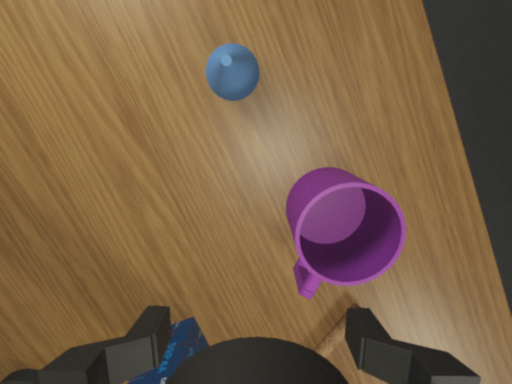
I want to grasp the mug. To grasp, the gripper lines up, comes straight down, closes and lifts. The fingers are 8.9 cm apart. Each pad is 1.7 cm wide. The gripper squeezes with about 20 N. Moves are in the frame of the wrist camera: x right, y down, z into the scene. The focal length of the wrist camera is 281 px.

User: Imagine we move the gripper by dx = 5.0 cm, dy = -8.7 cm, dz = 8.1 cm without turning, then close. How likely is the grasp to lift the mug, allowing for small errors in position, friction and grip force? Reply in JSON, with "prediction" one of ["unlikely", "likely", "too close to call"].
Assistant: {"prediction": "unlikely"}

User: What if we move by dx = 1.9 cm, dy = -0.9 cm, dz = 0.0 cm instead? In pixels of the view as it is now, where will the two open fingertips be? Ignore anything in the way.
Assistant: [209, 302] and [383, 304]

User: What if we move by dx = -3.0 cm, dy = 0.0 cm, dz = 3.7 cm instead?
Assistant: [141, 294] and [279, 295]

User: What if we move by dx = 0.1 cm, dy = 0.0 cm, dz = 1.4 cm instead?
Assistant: [180, 308] and [339, 310]

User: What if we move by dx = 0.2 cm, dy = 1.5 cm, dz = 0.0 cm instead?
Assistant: [175, 350] and [349, 352]
